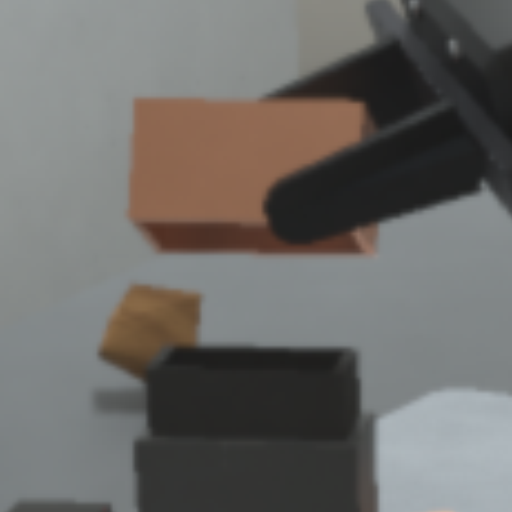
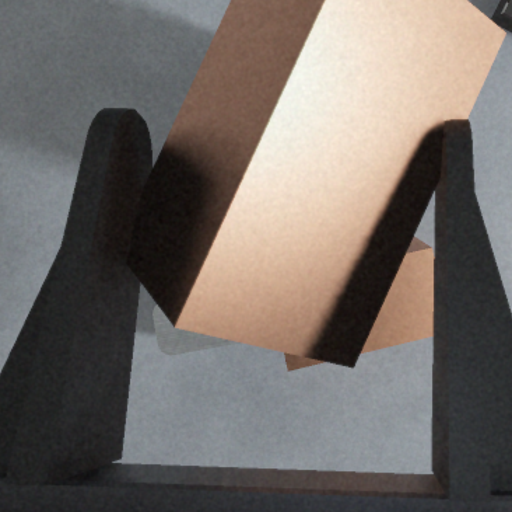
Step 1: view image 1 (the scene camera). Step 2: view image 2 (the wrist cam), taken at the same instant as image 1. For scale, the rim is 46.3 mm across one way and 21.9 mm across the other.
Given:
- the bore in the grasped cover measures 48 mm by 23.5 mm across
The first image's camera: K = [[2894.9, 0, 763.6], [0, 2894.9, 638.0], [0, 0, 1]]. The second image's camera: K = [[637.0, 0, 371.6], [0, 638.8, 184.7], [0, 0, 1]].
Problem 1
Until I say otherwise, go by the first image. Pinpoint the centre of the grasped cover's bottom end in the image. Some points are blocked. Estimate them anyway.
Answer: [254, 238]

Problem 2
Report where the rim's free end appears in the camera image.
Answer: [253, 358]

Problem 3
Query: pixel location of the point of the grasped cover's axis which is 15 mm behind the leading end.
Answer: [257, 176]

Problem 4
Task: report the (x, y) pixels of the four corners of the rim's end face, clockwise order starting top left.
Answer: [164, 344], [358, 348], [344, 373], [144, 368]

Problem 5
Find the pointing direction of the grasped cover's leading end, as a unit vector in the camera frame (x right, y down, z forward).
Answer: [-0.02, 0.99, -0.15]

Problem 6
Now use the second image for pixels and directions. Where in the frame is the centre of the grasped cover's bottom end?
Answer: [264, 126]

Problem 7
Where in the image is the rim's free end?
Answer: [252, 120]

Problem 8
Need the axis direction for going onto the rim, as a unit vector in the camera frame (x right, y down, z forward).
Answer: [-0.13, -0.05, 0.99]

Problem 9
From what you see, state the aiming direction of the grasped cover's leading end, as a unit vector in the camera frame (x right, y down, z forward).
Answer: [-0.56, -0.24, 0.79]

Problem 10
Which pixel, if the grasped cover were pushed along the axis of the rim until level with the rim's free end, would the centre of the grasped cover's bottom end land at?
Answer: [268, 132]

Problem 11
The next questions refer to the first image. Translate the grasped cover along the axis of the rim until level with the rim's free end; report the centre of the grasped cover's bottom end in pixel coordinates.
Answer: [259, 353]

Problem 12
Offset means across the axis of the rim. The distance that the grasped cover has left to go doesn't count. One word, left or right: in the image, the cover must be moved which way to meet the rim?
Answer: left

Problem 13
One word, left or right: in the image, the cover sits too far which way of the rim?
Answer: right

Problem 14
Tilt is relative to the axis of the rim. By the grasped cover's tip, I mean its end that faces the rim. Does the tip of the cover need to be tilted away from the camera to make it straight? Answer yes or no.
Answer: yes

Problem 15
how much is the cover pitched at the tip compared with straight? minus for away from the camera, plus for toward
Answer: +29.0°

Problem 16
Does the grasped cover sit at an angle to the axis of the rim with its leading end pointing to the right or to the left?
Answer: left

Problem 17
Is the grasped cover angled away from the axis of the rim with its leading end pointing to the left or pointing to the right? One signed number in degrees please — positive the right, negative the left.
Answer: -5.3

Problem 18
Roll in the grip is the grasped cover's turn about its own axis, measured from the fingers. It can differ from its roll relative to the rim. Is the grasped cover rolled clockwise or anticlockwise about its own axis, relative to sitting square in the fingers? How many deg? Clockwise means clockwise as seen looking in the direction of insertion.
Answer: clockwise, 28.2°

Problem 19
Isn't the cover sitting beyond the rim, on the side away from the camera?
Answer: Yes

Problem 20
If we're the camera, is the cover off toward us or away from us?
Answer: away from us
